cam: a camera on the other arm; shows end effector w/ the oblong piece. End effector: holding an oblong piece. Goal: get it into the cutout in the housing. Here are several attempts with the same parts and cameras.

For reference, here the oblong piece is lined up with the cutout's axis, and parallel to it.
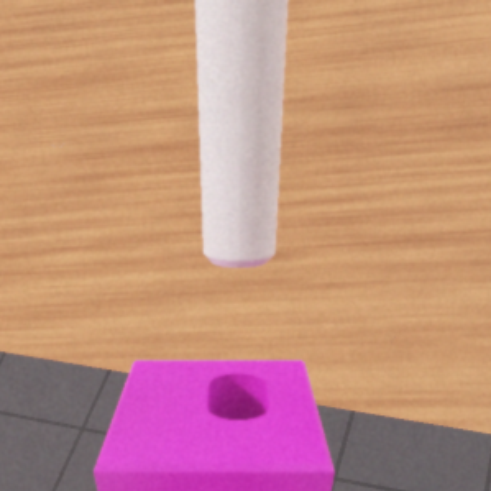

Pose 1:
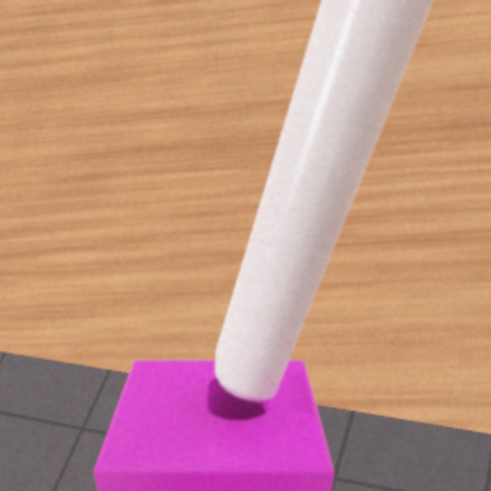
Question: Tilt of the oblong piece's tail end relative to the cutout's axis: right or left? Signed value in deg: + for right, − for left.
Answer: 19

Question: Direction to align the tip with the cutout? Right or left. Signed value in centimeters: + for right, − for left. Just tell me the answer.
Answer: -0.1

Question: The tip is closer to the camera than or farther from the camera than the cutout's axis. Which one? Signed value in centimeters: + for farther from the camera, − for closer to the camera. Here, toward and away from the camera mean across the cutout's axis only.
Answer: -0.3

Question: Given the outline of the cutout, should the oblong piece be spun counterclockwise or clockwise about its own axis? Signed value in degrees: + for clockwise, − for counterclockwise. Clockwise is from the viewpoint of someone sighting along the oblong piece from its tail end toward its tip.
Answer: 1

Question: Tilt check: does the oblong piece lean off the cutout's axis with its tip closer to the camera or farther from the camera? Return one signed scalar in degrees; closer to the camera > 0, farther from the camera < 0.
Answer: 1

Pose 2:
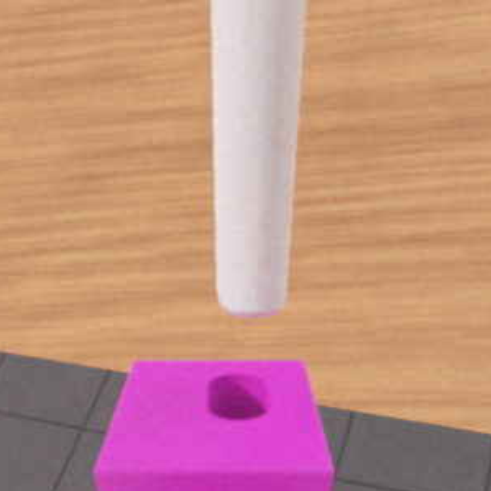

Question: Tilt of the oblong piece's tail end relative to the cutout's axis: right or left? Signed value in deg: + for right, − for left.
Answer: 0

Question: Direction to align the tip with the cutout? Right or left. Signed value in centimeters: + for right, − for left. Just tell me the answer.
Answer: -0.1

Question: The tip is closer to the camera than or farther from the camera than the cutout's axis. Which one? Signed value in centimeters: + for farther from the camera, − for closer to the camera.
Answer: 0.1

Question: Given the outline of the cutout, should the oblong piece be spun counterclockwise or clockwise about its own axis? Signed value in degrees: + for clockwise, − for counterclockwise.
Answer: 4

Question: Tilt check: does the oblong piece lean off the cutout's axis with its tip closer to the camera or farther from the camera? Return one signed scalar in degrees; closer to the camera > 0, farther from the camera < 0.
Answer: 0

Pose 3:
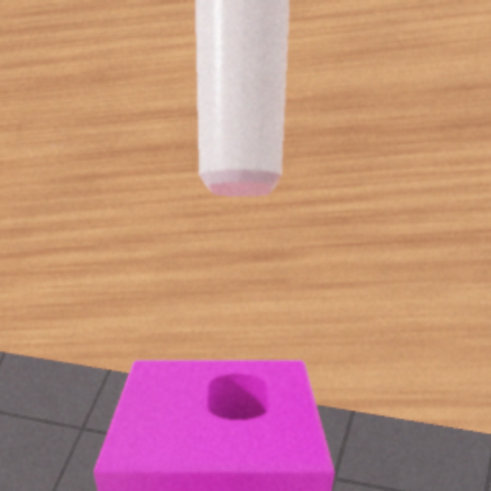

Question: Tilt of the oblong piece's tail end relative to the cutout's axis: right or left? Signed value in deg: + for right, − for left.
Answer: 0

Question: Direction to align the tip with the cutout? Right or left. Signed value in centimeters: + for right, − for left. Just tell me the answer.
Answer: 0.0

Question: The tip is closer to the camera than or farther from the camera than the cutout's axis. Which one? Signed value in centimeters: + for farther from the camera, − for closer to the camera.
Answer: -0.3

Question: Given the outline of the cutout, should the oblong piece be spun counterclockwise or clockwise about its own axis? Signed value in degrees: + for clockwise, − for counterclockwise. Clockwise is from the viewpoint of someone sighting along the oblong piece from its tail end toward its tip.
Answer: -2

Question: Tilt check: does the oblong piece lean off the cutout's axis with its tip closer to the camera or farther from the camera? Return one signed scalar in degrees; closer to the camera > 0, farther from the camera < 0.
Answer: 11

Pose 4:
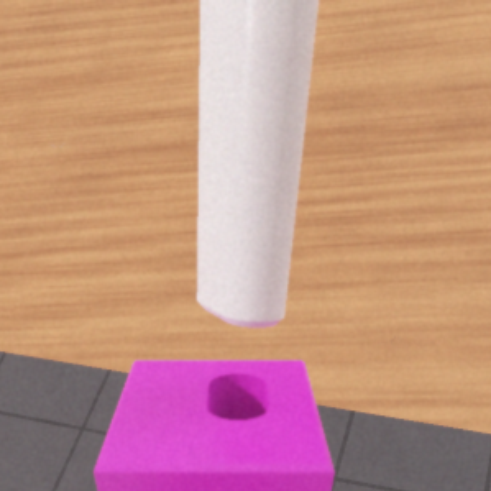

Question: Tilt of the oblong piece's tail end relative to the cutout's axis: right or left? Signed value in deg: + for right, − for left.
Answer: 3

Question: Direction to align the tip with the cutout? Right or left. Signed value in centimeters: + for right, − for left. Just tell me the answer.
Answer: 0.0

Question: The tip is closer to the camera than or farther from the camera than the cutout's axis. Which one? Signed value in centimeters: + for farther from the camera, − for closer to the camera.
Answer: 0.0

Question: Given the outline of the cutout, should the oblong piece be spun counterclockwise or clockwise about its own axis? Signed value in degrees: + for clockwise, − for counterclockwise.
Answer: 24

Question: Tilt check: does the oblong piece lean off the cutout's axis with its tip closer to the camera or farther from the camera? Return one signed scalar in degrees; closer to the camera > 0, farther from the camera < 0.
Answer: 5

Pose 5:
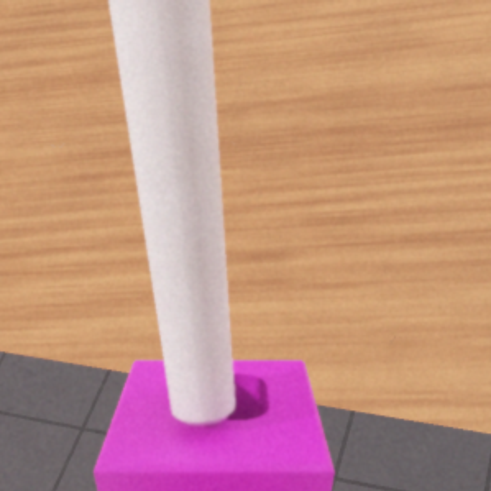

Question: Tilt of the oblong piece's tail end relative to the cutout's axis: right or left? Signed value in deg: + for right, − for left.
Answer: -4

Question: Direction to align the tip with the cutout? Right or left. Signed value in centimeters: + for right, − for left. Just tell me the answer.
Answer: 0.4

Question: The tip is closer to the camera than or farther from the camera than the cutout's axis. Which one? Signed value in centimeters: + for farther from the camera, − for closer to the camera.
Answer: -0.5

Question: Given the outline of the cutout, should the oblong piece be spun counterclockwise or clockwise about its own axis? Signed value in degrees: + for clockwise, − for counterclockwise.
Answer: 2

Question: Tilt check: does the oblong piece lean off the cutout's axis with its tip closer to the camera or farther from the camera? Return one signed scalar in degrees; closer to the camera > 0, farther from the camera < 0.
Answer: 0
